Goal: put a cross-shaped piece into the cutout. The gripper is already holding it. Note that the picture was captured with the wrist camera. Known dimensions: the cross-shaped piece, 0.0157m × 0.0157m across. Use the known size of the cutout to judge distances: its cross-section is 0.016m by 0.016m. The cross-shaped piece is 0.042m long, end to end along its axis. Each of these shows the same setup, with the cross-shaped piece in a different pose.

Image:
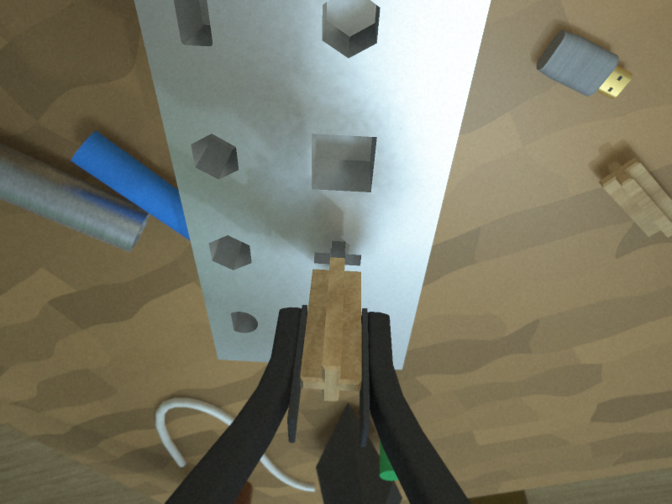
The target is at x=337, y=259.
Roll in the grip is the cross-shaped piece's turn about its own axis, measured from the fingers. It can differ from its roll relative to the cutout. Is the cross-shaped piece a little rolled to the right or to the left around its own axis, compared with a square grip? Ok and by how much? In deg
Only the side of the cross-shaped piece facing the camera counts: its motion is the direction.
0.0 degrees

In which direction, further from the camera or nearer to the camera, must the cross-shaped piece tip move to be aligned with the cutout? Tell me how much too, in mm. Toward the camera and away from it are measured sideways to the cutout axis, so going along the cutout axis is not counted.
0 mm

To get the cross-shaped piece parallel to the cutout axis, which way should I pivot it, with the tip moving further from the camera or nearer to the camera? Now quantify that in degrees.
0.0 degrees

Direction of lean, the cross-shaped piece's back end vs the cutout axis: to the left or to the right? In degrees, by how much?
0.0 degrees

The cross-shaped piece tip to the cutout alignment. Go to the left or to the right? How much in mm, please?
0 mm

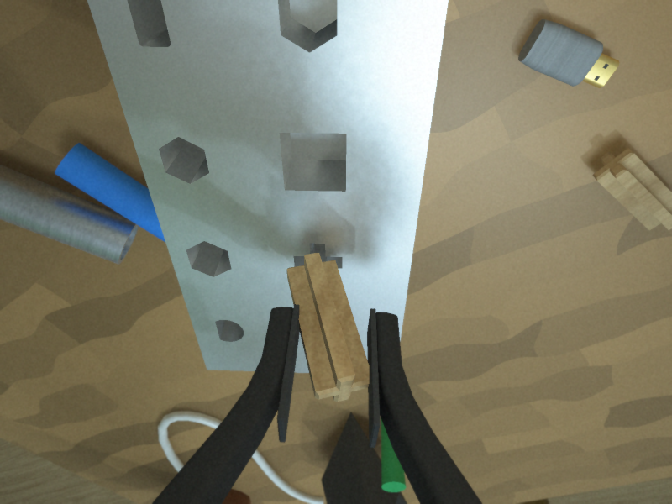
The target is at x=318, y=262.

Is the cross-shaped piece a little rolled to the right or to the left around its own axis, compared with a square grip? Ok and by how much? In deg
Right, 2.0 degrees

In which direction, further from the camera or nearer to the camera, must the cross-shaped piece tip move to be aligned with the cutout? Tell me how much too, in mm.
Further, 2 mm

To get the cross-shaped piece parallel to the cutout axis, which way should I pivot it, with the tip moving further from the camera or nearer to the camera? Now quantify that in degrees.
Further, 11.3 degrees

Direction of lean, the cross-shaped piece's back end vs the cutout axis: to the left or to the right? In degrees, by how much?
Right, 18.3 degrees

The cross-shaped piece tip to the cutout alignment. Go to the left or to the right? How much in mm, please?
Right, 2 mm

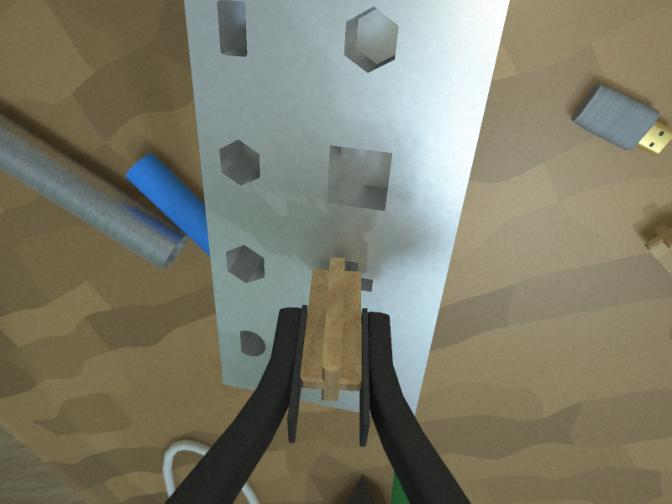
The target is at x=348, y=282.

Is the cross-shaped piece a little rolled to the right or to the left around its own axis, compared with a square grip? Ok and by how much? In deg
0.0 degrees

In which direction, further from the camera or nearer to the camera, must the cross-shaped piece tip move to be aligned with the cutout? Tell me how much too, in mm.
Further, 3 mm

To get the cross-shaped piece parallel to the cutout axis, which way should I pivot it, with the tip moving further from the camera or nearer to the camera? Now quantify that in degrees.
Further, 8.2 degrees

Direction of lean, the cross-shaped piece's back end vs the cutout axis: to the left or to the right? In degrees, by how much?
Right, 11.9 degrees

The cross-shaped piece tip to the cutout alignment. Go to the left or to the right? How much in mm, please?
Right, 5 mm

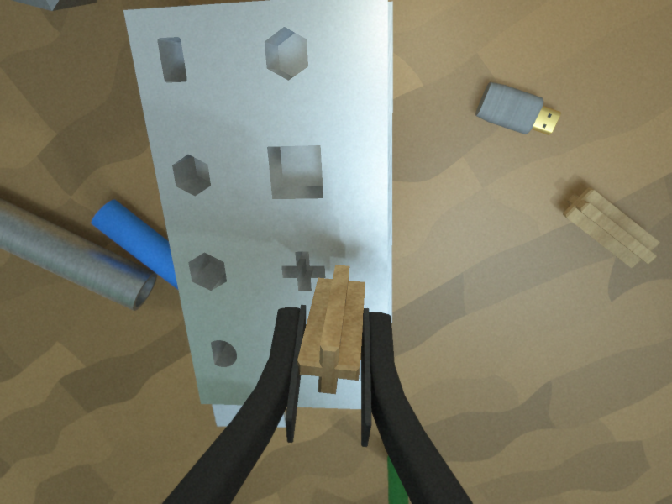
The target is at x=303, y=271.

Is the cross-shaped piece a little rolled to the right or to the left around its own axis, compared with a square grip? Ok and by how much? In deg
Right, 0.3 degrees

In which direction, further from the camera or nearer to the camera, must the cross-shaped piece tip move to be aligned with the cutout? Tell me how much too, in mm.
Further, 6 mm

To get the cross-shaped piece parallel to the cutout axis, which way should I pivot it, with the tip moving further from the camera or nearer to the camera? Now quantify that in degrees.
Further, 5.5 degrees

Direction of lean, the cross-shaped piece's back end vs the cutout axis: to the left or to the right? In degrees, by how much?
Right, 1.9 degrees

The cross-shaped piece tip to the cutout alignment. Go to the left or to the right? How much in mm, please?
Left, 14 mm

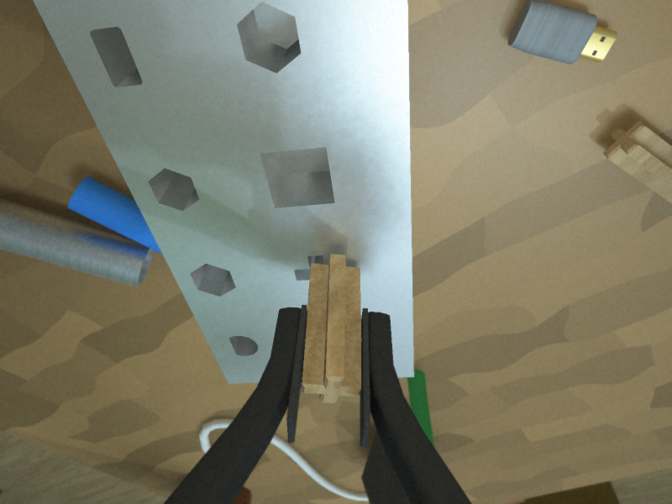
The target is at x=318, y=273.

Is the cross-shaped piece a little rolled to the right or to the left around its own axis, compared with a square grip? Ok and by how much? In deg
Right, 5.4 degrees

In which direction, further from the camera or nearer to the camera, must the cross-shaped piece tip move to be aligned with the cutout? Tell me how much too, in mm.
Further, 4 mm

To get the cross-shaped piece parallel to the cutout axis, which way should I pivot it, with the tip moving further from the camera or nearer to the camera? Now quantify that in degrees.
Further, 8.1 degrees

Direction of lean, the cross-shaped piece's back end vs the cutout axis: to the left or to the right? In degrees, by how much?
Right, 1.5 degrees

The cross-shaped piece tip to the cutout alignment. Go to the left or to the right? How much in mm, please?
Left, 5 mm

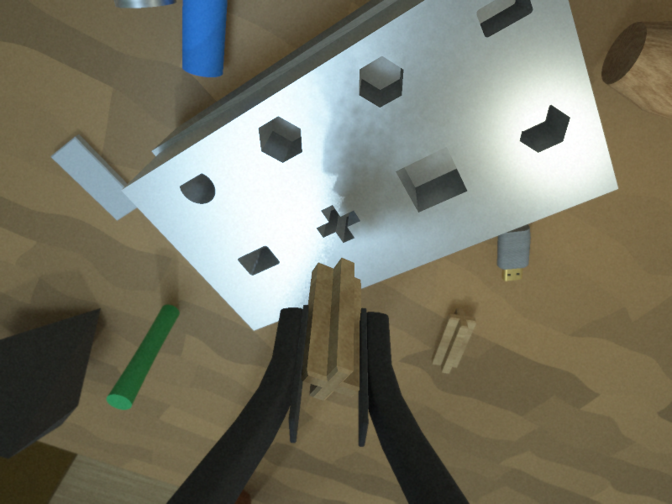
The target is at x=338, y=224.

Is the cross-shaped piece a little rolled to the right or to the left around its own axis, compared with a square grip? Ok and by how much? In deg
Right, 25.5 degrees

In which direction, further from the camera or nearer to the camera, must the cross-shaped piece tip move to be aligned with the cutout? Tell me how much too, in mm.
Nearer, 5 mm

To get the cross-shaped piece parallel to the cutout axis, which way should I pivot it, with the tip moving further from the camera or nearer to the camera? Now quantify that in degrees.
Further, 4.4 degrees

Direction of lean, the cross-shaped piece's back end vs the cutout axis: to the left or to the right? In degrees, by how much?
Right, 3.3 degrees

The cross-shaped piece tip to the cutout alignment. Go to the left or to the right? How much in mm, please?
Left, 2 mm

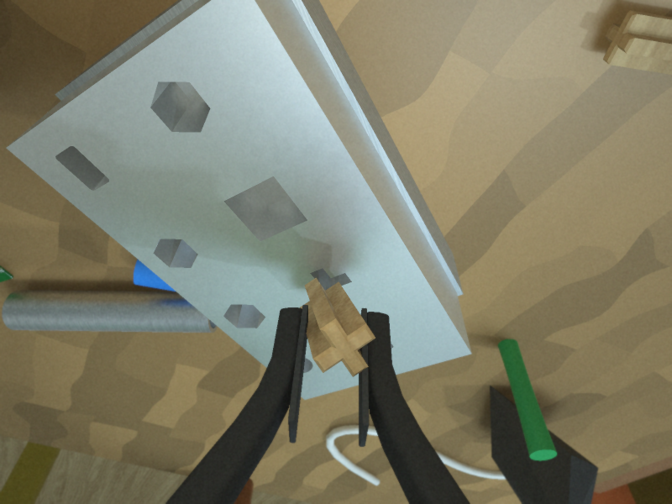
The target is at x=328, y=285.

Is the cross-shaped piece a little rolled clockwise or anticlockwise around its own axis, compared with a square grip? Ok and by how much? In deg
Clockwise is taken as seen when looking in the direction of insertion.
Anticlockwise, 35.2 degrees

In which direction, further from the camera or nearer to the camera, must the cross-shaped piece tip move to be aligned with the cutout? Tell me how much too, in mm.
Nearer, 1 mm

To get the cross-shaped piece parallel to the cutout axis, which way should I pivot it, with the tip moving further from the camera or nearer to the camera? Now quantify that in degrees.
Nearer, 31.9 degrees

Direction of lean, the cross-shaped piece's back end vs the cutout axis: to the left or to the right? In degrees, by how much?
Right, 8.9 degrees

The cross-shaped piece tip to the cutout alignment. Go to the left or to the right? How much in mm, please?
Right, 2 mm

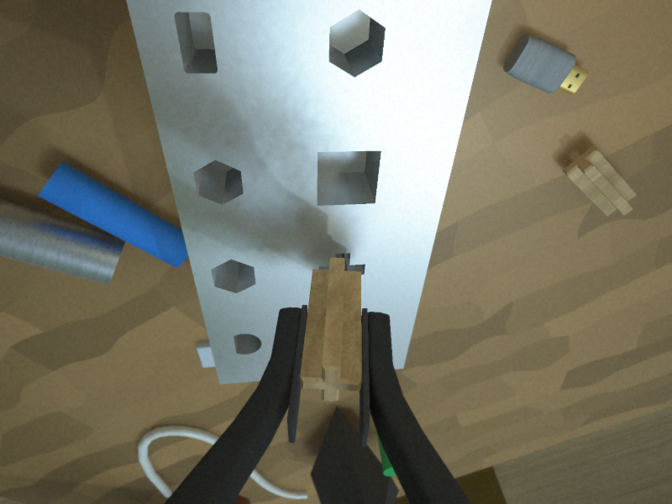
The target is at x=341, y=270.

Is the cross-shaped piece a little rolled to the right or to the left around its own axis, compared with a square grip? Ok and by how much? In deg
0.0 degrees

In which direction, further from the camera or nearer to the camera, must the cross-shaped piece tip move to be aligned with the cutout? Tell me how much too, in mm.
Further, 4 mm

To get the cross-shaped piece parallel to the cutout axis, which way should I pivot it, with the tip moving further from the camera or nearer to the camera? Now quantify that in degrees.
Nearer, 1.5 degrees

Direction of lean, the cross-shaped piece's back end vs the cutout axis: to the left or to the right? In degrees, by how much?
Left, 9.2 degrees

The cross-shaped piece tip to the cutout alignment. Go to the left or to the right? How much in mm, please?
Right, 2 mm
